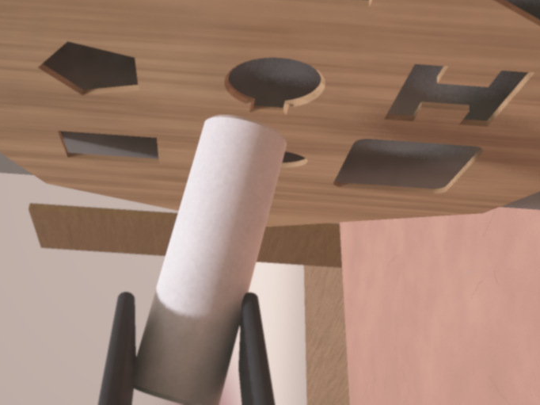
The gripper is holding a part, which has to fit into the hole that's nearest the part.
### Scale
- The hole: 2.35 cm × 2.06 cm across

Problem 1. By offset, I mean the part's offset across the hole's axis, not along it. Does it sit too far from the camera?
No.
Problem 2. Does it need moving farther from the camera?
Yes.
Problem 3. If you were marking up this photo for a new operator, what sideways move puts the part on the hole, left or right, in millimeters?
Right, 6 mm
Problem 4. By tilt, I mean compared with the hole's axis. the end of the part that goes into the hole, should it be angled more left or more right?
left
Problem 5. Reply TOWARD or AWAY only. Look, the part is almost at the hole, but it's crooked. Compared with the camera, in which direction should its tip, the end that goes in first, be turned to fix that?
AWAY
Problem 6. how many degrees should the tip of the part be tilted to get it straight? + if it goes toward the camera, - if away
-8°
